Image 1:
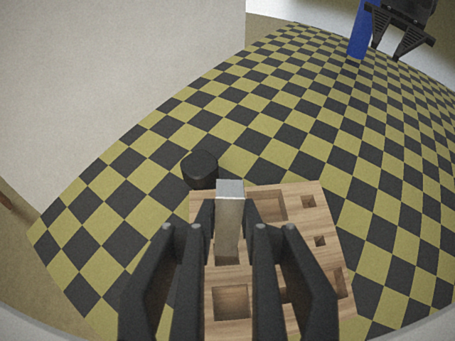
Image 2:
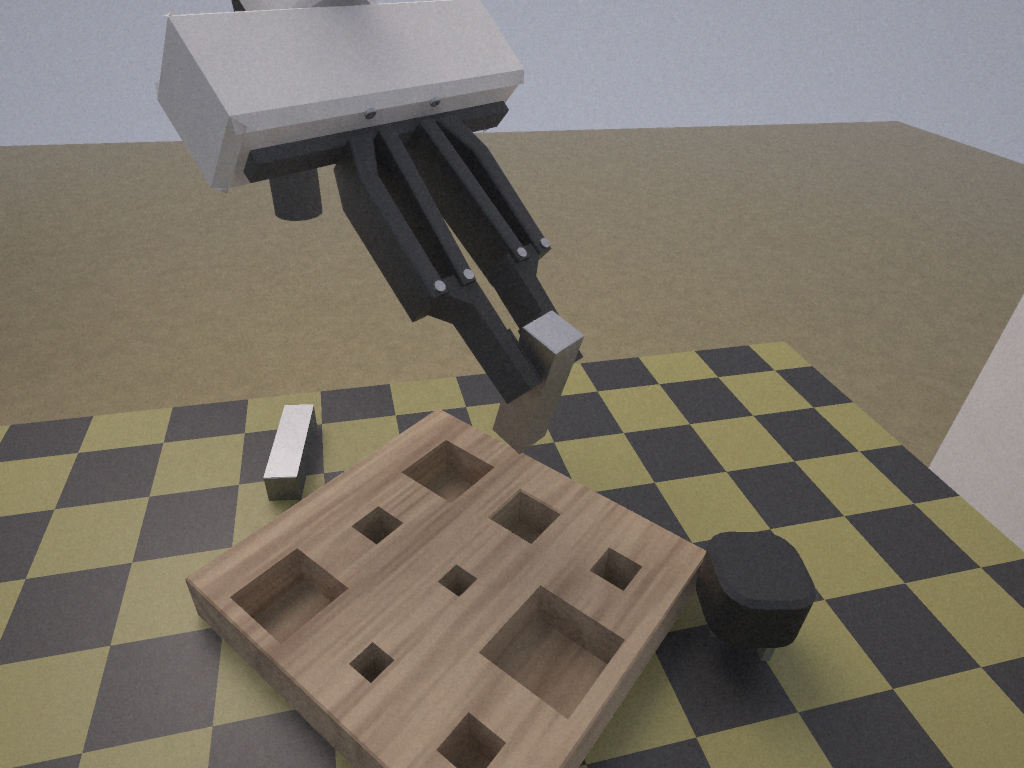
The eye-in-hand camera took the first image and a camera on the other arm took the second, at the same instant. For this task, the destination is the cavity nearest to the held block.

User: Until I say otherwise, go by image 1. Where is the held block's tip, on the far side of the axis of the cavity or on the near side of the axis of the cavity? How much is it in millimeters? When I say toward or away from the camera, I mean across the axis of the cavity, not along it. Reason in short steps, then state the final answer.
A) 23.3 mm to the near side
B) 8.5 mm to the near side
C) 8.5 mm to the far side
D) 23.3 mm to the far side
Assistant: Image 1: leading end at [225, 247], cavity at [226, 253]
Image 2: leading end at [518, 433], cavity at [525, 515]
Let g be the gap along the axis, d the offset away from image 1's camera, and s the offset to the right in image 1
s ≈ -0.9 mm
In image 1 it looks 5.2 mm out along the axis: 0.28 g + 0.96 d + 0.01 s = 5.2
In image 2 it looks 37.0 mm out along the axis: 0.69 g - 0.42 d - 0.58 s = 37.0
Solving: g = 47.7 mm, d = -8.5 mm
Answer: B

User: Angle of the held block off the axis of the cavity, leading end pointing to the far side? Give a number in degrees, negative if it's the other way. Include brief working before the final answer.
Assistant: If it were straight, the held block would be seen about 18° from end-on
It's seen about 33° from end-on
Its rear end leans 33 - 18 = 15° to the far side, so its leading end points to the near side
Answer: -15

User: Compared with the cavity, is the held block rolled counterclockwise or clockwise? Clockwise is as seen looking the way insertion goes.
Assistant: Clockwise
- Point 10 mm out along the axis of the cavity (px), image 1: [226, 250]
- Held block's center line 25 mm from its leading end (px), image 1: [226, 229]
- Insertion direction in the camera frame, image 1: [0.00, 0.62, 0.79]
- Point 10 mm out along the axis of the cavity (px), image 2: [526, 500]
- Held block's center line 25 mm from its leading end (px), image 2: [530, 398]
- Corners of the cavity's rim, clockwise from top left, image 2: [490, 517], [520, 490], [561, 513], [531, 542]
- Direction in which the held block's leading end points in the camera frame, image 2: [-0.18, 0.66, 0.73]
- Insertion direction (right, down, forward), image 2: [-0.03, 0.82, 0.57]
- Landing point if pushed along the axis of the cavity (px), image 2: [513, 505]
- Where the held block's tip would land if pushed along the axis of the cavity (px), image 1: [225, 261]

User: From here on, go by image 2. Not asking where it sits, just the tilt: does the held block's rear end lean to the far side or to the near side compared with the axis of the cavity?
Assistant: Near side

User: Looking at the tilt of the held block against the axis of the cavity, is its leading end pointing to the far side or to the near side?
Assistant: Far side

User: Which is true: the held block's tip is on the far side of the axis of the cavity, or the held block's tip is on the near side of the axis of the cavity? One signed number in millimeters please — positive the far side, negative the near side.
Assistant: 5.8

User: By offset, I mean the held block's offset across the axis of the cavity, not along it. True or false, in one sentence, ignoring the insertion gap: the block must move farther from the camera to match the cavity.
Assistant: False, it must not move farther from the camera.
